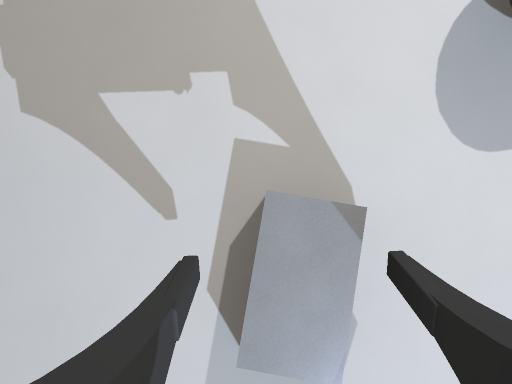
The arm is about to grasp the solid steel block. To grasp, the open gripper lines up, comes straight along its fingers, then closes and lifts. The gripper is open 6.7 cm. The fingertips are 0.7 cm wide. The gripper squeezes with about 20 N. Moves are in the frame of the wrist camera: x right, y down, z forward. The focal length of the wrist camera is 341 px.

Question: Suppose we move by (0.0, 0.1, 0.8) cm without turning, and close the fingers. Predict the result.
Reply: It's held firmly, and lifts cleanly.

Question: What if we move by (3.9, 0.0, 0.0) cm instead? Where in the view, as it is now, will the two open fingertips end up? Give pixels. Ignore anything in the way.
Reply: (308, 267) and (497, 263)

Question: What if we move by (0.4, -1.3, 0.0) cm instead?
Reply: (212, 231) and (399, 226)
